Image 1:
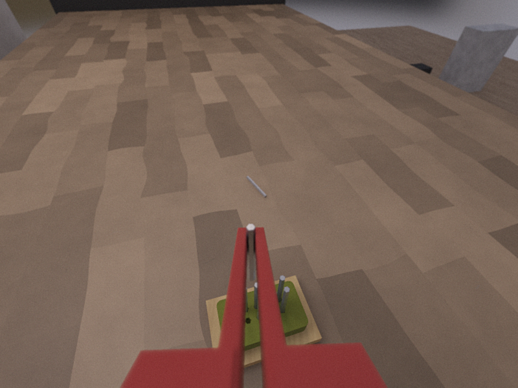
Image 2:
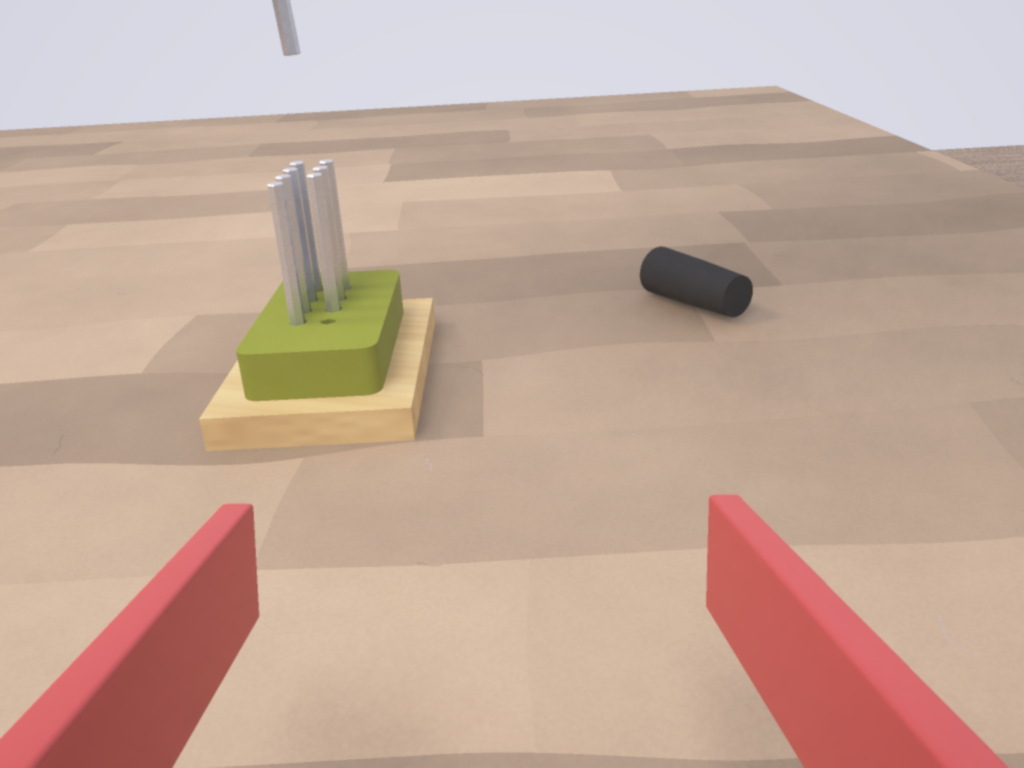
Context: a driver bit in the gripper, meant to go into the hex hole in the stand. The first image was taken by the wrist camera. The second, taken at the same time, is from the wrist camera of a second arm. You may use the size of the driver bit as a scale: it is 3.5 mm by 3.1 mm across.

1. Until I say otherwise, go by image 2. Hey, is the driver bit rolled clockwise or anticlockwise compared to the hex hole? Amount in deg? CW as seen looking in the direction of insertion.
Clockwise, 15°
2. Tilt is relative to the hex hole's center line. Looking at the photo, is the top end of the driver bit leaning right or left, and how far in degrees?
Left, 4°
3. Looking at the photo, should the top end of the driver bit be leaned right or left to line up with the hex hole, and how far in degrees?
Right, 4°
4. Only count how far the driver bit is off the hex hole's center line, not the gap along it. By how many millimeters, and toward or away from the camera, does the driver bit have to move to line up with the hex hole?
2.5 mm toward the camera.
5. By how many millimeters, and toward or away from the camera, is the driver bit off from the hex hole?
2.5 mm away from the camera.
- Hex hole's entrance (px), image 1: x=248, y=320
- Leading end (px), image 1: x=251, y=278
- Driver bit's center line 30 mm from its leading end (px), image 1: x=251, y=237
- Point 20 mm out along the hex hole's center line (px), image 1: x=247, y=308
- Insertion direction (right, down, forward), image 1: [-0.01, 0.70, 0.72]
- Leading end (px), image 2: x=292, y=55
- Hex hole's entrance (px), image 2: x=328, y=320
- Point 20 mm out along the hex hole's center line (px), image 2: x=315, y=235
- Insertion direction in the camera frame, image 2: [0.05, 0.91, 0.42]
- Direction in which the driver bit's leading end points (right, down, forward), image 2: [0.12, 0.91, 0.40]
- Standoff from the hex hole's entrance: 57.2 mm
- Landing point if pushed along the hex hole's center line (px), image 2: x=330, y=316
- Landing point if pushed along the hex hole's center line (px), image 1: x=252, y=319
